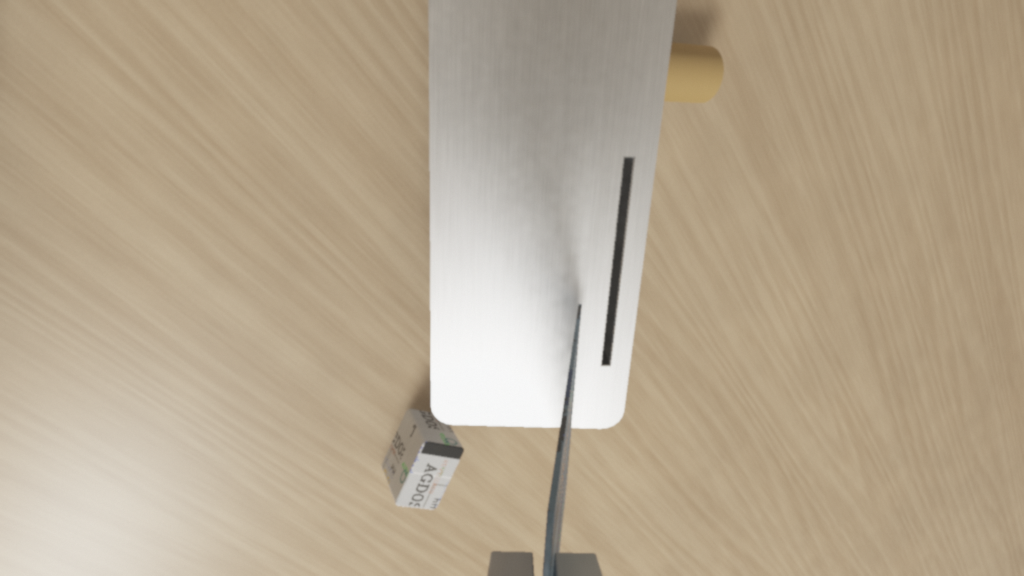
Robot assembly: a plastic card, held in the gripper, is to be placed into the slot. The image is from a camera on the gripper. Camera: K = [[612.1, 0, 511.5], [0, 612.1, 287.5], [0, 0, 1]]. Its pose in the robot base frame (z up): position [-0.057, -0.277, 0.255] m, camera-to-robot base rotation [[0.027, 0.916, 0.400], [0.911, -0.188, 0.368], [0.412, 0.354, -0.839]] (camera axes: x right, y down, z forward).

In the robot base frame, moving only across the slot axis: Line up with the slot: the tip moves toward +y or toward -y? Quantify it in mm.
10.9 mm +y

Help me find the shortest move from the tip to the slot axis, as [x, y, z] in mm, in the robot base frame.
[-35.2, 10.9, 3.5]

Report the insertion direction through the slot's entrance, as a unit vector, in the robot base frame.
[0.03, 0.40, -0.92]

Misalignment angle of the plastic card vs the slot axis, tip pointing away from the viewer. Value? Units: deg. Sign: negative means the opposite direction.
9

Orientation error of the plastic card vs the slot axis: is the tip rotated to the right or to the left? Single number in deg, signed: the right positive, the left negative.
7

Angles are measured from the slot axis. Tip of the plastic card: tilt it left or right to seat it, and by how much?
Left by 7°

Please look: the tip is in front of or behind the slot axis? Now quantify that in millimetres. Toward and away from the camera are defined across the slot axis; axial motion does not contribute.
30.5 mm behind

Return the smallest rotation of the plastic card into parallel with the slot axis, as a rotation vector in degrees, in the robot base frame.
[-9, 6, 2]
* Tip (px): (572, 400)
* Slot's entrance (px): (616, 268)
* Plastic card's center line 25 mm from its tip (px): (566, 449)
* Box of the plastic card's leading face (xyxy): [563, 308, 581, 484]
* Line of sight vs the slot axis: 23°
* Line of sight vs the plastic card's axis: 26°
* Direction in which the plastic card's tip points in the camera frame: [0.15, -0.27, 0.95]
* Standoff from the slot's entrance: 4.6 mm
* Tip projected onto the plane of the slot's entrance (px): (570, 391)
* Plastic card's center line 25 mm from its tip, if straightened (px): (583, 460)
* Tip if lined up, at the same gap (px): (620, 275)
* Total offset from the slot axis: 37.0 mm
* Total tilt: 11°
